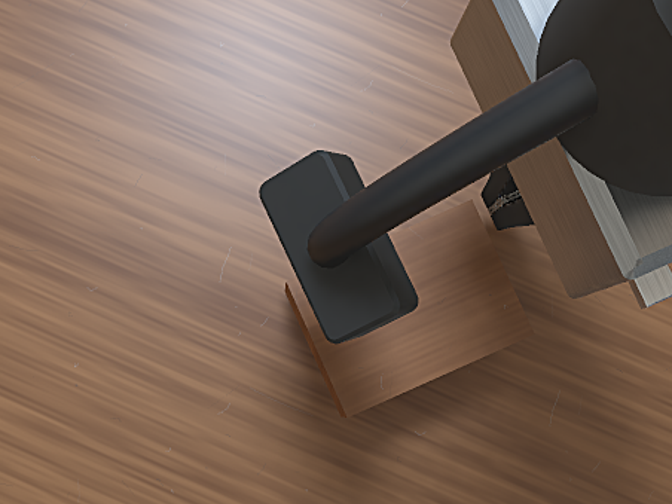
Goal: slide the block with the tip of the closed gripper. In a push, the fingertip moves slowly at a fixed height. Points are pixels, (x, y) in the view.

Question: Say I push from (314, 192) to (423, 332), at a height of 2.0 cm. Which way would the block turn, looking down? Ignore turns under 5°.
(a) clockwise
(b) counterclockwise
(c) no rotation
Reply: c
